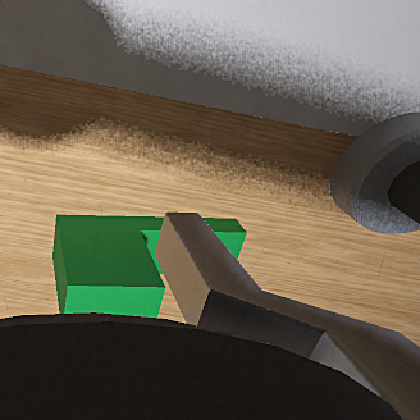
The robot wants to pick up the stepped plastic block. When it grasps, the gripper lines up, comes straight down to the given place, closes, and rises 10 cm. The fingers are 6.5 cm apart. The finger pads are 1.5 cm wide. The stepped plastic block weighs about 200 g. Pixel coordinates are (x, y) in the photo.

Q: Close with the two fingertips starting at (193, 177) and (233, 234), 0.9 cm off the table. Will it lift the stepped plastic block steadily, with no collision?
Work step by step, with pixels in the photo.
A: Way in: a finger hits the stepped plastic block at (245, 236).
Answer: No
